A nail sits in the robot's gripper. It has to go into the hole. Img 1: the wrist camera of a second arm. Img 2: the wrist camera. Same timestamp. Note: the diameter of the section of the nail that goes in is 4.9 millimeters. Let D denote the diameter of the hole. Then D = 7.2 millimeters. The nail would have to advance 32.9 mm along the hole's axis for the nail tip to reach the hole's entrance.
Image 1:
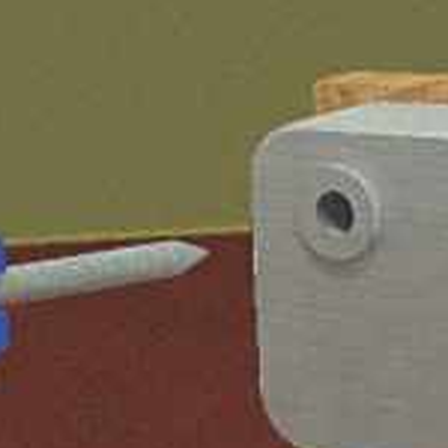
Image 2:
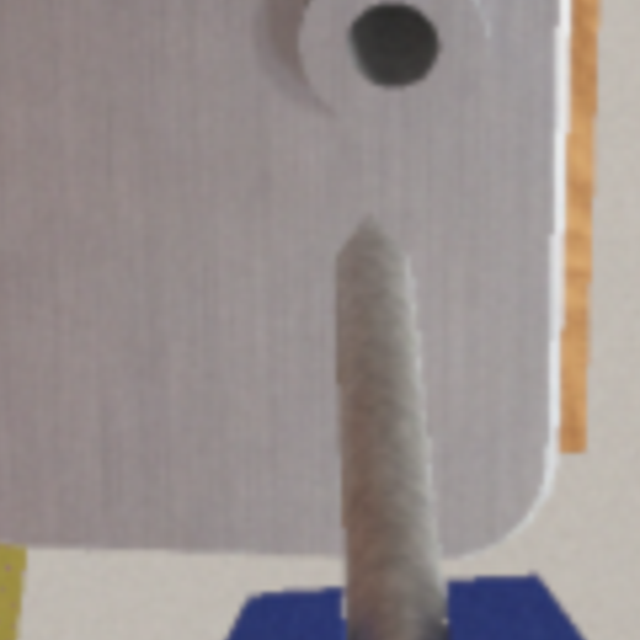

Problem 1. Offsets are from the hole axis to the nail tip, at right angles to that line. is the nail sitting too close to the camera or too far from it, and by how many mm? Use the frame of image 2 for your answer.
too close to the camera, 0.7 mm
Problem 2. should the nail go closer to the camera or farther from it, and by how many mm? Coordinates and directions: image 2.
farther from the camera, 0.7 mm
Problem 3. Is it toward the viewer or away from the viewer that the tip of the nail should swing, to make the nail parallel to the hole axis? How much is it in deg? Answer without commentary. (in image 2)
toward, 1 degree
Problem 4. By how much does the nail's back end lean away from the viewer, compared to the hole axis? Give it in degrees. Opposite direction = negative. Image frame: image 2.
-1
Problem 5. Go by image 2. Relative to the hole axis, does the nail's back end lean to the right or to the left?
right
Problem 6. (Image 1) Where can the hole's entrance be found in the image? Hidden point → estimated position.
[334, 213]
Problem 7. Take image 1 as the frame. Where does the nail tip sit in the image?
[206, 252]
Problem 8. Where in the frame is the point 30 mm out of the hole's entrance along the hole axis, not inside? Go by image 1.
[221, 251]
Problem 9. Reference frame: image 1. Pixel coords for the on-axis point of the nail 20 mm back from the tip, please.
[119, 267]
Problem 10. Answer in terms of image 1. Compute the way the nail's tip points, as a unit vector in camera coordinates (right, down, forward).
[0.63, -0.10, 0.77]
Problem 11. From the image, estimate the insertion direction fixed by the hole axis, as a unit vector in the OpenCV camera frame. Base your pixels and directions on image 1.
[0.63, -0.20, 0.75]
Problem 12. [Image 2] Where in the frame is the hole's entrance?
[392, 45]
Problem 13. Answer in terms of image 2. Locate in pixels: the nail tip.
[368, 220]
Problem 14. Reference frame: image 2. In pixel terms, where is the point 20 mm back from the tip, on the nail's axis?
[378, 367]
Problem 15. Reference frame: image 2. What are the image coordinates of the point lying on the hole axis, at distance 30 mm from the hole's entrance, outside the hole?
[366, 210]
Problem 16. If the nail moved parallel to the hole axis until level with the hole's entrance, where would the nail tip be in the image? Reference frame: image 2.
[397, 37]
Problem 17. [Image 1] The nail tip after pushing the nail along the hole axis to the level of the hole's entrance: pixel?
[331, 211]
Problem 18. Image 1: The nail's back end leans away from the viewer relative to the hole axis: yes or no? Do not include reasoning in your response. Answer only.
no
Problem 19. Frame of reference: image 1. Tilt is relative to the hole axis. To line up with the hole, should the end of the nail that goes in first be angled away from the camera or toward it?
toward
